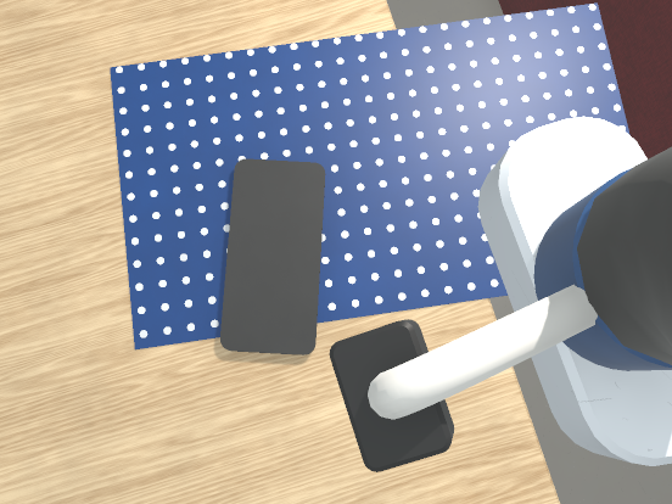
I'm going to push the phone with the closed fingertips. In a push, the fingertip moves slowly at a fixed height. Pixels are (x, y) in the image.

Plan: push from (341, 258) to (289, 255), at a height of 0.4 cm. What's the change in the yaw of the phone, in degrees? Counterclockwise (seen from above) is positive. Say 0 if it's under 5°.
0
